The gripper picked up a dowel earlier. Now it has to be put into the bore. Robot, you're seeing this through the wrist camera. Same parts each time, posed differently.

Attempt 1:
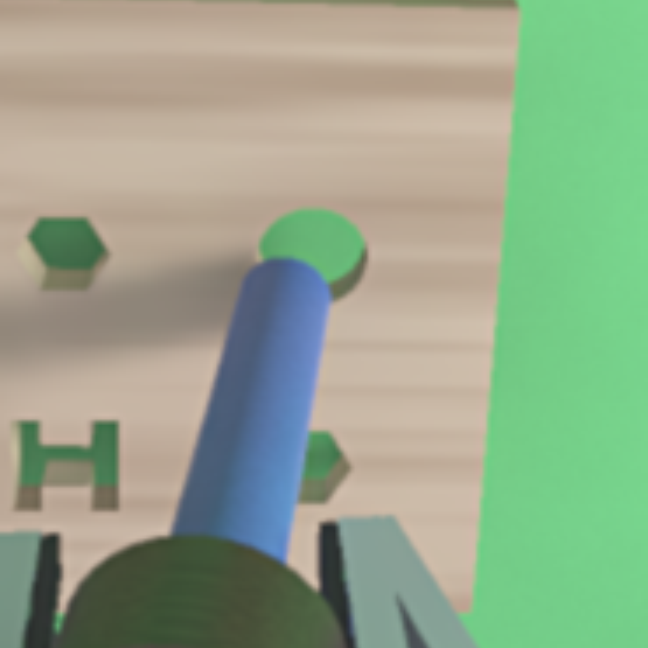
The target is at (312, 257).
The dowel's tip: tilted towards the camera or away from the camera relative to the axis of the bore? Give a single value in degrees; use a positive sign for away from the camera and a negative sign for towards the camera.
0.5
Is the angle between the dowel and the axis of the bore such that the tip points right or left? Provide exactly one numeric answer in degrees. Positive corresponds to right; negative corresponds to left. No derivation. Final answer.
7.3
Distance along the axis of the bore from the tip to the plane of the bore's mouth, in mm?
1 mm

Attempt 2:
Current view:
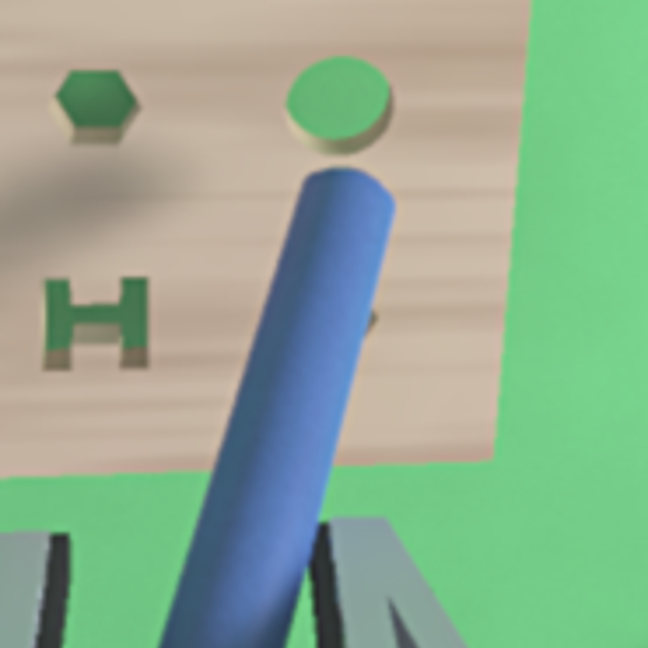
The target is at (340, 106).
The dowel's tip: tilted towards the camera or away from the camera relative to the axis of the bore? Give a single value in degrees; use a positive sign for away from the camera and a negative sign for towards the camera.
-25.0
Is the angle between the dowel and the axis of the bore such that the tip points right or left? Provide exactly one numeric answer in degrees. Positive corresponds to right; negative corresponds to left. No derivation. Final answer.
23.9
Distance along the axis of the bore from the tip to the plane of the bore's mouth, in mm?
13 mm

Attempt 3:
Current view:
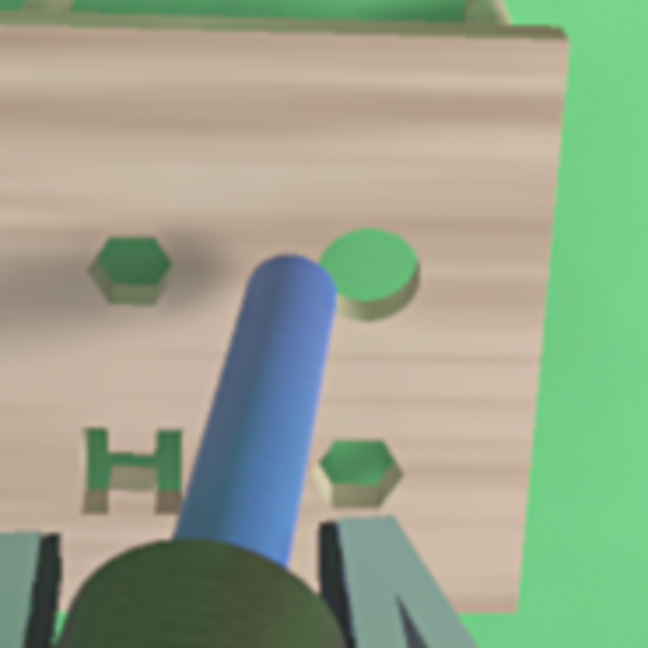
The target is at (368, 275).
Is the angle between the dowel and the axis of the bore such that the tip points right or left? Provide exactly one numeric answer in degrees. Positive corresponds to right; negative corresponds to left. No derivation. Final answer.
7.8
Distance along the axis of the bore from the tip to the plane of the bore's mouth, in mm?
6 mm

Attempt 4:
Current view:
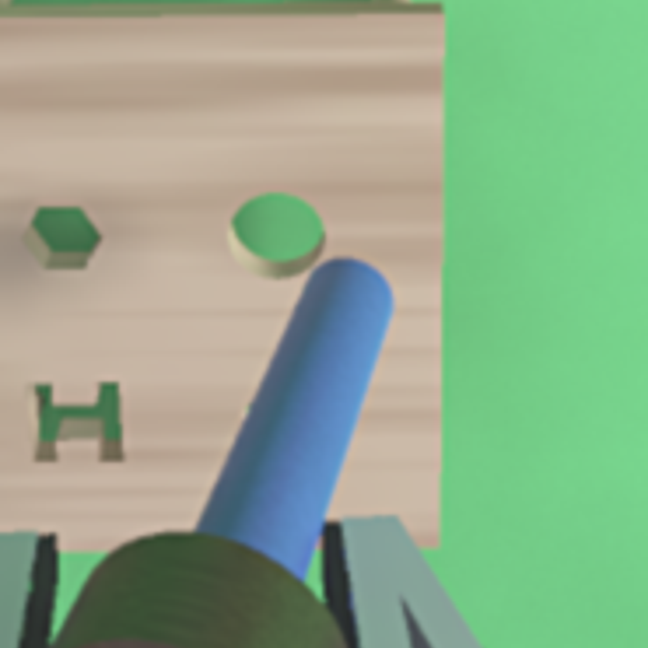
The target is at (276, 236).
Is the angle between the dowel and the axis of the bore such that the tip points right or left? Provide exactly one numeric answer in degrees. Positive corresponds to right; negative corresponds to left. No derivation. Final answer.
12.4
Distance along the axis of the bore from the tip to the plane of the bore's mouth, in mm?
20 mm
